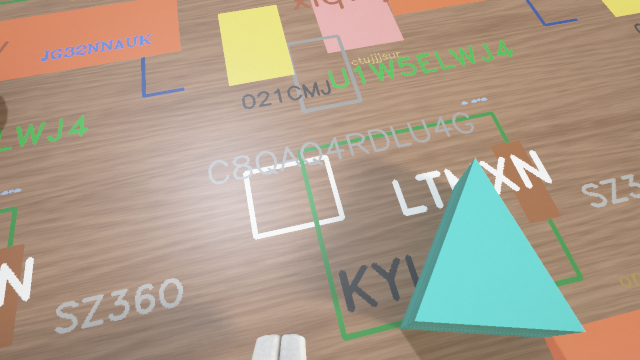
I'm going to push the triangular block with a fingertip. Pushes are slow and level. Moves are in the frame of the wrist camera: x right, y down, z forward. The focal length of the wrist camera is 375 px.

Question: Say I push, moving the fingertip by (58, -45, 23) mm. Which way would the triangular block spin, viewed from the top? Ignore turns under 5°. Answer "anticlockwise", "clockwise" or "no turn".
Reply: clockwise

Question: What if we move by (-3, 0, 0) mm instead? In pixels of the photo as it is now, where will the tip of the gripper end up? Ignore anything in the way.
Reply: (270, 344)

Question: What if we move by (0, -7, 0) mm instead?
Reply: (281, 318)
